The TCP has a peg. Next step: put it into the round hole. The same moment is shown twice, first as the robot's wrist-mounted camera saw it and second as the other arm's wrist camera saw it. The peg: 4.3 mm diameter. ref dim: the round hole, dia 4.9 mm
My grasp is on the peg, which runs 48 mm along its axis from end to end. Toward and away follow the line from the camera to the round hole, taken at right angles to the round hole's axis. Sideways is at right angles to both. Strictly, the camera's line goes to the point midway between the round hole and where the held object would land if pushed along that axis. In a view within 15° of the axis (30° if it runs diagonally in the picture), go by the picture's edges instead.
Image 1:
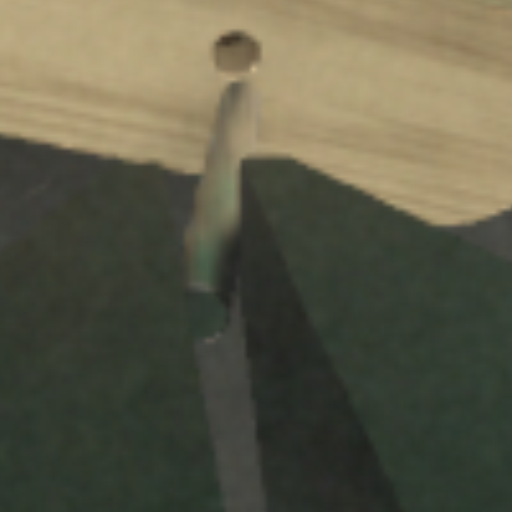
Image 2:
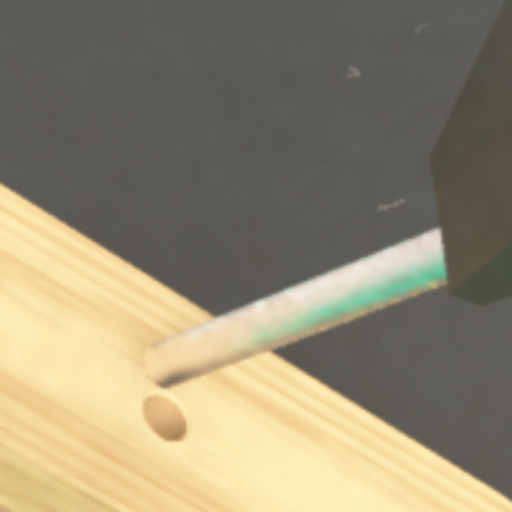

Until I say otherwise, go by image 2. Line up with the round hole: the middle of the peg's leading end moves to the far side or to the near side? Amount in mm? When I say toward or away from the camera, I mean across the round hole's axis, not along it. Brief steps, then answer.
Image 2: leading end at (159,366), round hole at (166,416)
Image 1: leading end at (241,99), round hole at (235,55)
Let g be the gap along the axis, d the offset away from image 2's camera, and s the offset downward in image 2
s ≈ -3.8 mm
In image 2 it looks 2.4 mm out along the axis: 0.75 g + 0.66 d + 0.01 s = 2.4
In image 1 it looks -0.5 mm across the axis (right is positive): -0.84 d - 0.54 s = -0.5
Solving: g = 0.6 mm, d = 3.0 mm
Answer: 3.0 mm to the near side
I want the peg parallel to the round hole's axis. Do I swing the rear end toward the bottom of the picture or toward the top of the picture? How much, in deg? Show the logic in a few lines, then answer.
Leading end at (159,366)
30 mm back along its center line: (428,261)
If it were straight, that would be at (376,173)
The difference has a component of 100.4 px toward the bottom of the picture
At about 12.59 px/mm, that's 100.4 / 12.59 = 8.0 mm
Its rear end leans asin(8.0 / 30) = 15° that way, so its leading end points toward the top of the picture
Answer: 15° up
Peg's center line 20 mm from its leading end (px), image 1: (228,166)
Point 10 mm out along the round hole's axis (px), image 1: (247,102)
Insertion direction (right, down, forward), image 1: [0.09, -0.56, 0.82]
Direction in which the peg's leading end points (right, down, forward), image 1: [0.28, -0.38, 0.88]
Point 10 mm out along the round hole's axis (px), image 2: (233,359)
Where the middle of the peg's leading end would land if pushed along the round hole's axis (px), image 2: (155,370)
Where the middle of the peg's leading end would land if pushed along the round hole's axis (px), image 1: (241,96)
